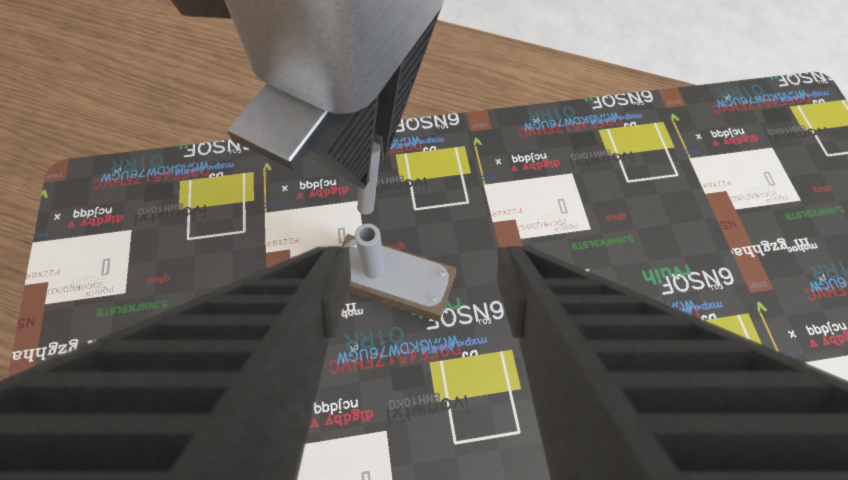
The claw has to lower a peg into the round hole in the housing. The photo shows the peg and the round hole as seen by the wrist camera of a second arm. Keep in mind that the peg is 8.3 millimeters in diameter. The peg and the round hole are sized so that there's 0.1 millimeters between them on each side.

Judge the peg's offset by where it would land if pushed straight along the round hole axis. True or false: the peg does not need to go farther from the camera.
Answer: True
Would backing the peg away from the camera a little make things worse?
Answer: Yes
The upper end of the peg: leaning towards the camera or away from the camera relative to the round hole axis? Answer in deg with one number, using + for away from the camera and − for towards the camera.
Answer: 13
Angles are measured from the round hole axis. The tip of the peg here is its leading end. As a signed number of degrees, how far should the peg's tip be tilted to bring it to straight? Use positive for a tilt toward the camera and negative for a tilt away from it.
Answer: -13°
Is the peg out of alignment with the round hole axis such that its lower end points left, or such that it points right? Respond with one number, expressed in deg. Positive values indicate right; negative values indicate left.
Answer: -11
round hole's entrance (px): x=367, y=234
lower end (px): x=365, y=208
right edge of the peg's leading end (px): x=373, y=208
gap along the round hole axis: 23 mm
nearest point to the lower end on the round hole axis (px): x=363, y=213
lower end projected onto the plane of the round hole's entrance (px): x=369, y=229
